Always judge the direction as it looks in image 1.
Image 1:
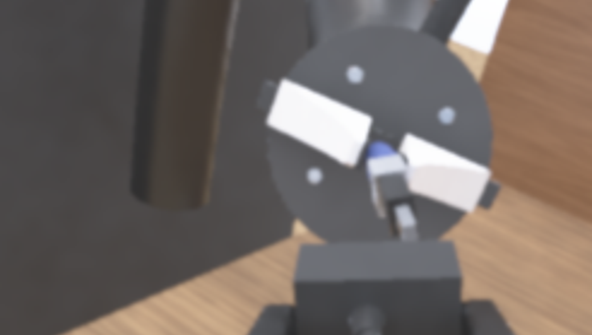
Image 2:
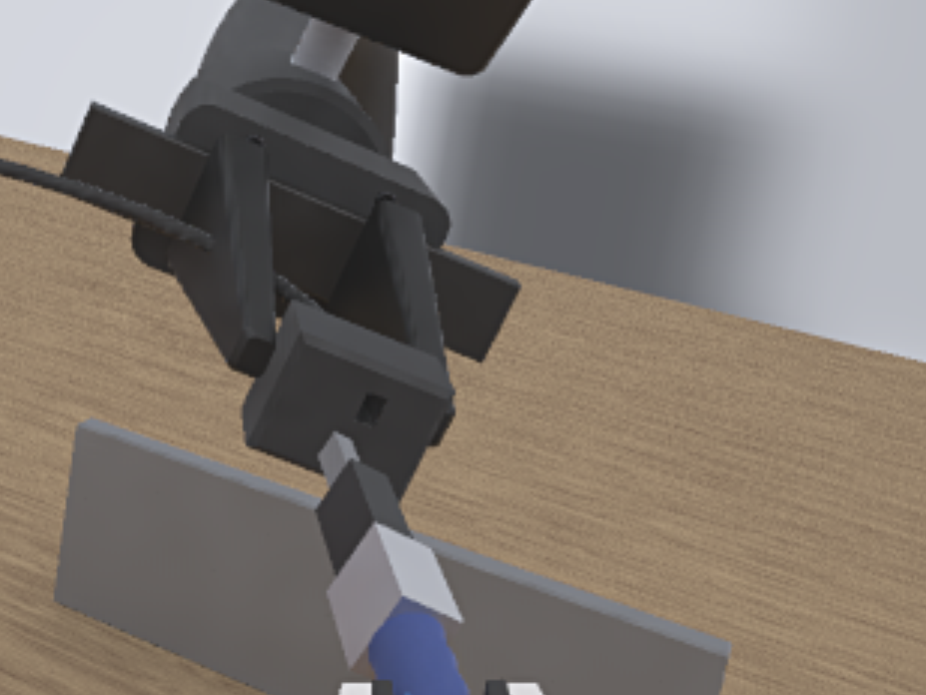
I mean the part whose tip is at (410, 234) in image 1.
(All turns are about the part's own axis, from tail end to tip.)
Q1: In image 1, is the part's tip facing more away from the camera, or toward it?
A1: Toward
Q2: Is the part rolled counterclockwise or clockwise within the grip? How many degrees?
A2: Counterclockwise, 32°
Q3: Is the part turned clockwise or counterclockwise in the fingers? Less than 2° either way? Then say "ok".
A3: Counterclockwise
